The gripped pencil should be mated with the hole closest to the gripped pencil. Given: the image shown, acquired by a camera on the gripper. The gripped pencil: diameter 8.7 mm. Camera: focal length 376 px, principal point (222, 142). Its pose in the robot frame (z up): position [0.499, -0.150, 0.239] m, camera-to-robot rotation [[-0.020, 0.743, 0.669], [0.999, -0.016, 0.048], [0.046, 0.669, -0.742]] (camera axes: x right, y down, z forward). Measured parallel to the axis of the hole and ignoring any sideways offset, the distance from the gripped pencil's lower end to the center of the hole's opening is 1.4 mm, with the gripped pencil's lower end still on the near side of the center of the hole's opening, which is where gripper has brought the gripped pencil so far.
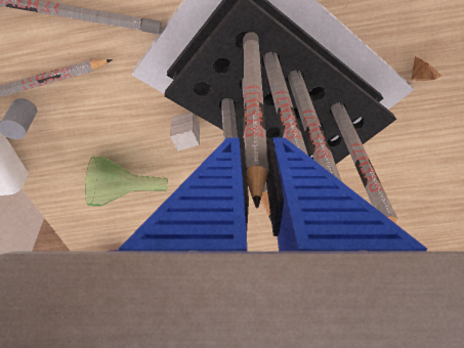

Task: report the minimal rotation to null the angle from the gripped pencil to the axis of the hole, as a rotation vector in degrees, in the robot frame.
[-5, 5, 0]
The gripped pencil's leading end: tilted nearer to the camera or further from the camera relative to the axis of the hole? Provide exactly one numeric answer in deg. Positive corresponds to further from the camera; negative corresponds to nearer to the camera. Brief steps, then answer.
Leading end at (250, 38)
50 mm back along its center line: (252, 79)
If it were straight, that would be at (261, 87)
The difference has a component of 9.9 px nearer to the camera
At about 1.78 px/mm, that's 9.9 / 1.78 = 5.6 mm
Its back end leans asin(5.6 / 50) = 6° that way, so its leading end points further from the camera
Final answer: 6
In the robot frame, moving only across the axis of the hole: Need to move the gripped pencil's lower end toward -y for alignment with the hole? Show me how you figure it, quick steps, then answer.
Move to the right ≈ -3.8 mm, along [-0.25, 0.97, 0.00]
Move further from the camera ≈ 1.1 mm, along [0.97, 0.25, 0.00]
y: -3.8 × 0.97 + 1.1 × 0.25 = -3.4 mm
Final answer: yes
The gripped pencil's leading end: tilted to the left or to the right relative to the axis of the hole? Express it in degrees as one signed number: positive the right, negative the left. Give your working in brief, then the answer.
Leading end at (250, 38)
50 mm back along its center line: (252, 79)
If it were straight, that would be at (261, 87)
The difference has a component of 7.5 px to the left
At about 2.15 px/mm, that's 7.5 / 2.15 = 3.5 mm
Its back end leans asin(3.5 / 50) = 4° that way, so its leading end points to the right
Final answer: 4
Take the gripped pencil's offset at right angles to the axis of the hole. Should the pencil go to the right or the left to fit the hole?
It should go to the left.
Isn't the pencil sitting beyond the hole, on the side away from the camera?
No
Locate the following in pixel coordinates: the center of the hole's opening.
(244, 40)
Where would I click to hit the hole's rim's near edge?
(242, 32)
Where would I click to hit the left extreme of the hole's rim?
(235, 42)
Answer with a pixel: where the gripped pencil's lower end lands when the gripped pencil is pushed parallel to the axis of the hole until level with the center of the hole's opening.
(250, 37)
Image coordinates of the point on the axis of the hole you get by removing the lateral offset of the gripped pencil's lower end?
(244, 42)
